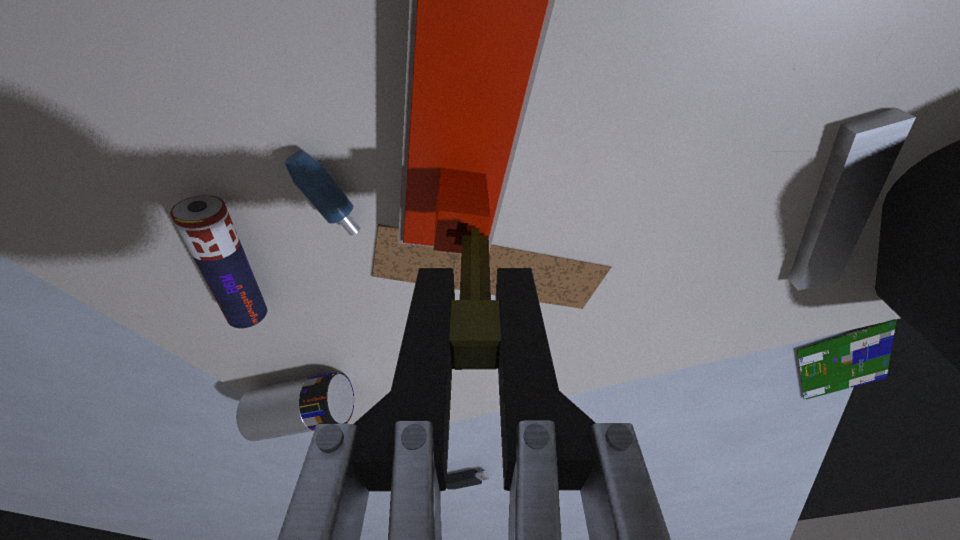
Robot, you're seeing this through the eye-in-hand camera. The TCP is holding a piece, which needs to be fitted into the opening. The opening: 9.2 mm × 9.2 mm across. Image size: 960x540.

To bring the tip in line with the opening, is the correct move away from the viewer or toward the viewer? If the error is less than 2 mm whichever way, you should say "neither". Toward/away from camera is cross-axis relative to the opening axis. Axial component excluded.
neither

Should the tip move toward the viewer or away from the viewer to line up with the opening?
toward

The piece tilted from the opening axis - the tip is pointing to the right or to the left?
right

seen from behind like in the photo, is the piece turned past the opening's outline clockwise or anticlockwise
anticlockwise

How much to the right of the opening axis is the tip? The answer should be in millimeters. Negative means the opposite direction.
4.5

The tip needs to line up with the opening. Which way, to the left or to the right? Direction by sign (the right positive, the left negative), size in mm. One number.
-4.5
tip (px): (475, 238)
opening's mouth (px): (461, 234)
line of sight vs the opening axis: 38.9°
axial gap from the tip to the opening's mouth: 1.4 mm
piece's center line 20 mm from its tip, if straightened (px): (477, 283)
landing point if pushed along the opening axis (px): (475, 235)
